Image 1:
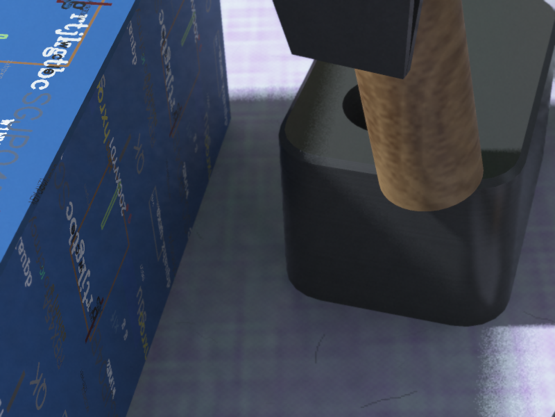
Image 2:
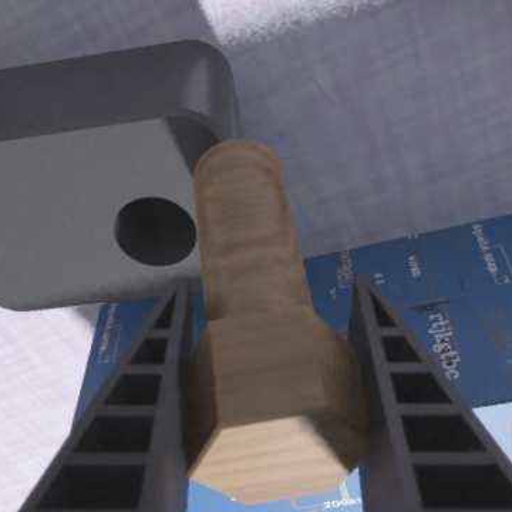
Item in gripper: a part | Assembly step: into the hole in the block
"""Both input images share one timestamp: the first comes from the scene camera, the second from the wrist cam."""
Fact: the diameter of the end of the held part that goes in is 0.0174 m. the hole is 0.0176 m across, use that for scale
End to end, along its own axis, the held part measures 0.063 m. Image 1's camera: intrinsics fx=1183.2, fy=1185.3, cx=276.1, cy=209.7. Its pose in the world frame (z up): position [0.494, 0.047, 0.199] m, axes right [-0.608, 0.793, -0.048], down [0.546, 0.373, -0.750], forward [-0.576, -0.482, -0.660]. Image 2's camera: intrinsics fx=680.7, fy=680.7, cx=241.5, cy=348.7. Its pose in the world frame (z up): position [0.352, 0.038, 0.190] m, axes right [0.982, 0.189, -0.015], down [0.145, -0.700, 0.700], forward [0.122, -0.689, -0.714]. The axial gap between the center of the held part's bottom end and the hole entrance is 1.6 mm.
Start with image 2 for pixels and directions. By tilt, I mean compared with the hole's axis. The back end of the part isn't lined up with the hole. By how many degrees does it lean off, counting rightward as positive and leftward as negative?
+8°
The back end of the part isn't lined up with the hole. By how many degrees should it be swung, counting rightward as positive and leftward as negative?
-8°
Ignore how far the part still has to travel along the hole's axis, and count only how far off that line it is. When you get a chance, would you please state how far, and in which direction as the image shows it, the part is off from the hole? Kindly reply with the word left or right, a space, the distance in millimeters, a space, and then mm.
right 15.1 mm
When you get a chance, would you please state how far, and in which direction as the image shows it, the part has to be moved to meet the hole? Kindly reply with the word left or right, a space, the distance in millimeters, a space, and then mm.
left 15.1 mm
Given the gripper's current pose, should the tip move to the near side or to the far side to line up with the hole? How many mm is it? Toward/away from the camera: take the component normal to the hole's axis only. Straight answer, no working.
16.7 mm to the far side
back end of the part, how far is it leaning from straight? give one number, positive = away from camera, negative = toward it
+6°
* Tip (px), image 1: [430, 174]
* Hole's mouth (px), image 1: [391, 104]
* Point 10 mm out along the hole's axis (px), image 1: [391, 58]
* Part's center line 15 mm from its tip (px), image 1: [418, 105]
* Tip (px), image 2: [237, 177]
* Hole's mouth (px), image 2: [155, 233]
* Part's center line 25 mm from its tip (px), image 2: [252, 268]
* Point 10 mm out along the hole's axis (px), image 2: [150, 262]
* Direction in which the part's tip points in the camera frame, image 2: [-0.10, -0.78, 0.62]
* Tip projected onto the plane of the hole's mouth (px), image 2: [237, 173]
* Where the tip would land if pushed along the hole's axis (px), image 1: [430, 181]
